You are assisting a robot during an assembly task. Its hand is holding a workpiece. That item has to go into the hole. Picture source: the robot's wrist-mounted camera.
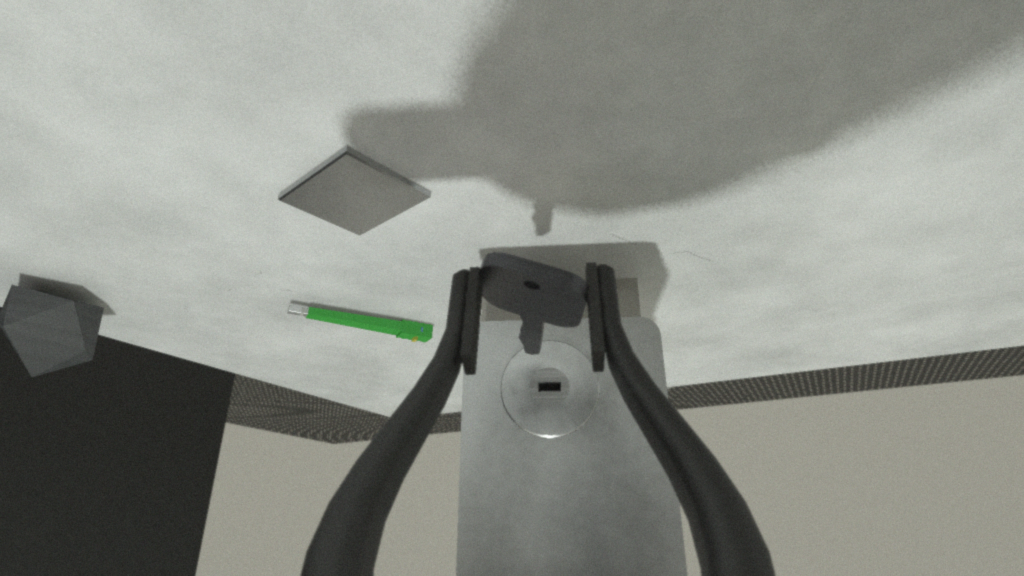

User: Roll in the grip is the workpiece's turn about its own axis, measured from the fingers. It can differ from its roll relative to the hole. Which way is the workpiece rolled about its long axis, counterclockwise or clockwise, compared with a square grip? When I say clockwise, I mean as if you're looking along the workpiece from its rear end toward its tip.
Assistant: clockwise

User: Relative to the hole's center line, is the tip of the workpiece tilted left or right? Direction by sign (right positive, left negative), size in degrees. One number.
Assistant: -4

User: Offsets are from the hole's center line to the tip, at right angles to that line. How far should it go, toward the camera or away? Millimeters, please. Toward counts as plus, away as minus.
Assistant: +9.3 mm

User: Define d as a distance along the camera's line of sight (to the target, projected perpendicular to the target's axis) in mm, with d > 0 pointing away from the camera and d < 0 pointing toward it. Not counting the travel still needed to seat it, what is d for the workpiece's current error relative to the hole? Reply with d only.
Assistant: 9.3

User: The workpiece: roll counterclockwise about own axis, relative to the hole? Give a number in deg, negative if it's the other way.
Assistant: -18

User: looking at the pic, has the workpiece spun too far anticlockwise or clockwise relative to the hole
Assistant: clockwise

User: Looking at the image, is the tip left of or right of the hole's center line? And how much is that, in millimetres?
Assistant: left, 4.5 mm

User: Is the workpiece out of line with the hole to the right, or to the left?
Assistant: left
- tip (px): (529, 350)
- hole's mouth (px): (549, 386)
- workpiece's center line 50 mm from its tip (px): (533, 282)
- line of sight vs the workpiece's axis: 18 degrees
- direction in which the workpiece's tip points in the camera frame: [0.01, 0.41, 0.91]
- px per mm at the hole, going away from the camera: 3.1

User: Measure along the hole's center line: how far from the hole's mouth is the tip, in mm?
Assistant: Hard to tell when looking along the axis: roughly 8 to 28 mm. A side view would help.
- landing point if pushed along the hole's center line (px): (531, 361)
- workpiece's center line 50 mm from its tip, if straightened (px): (517, 283)
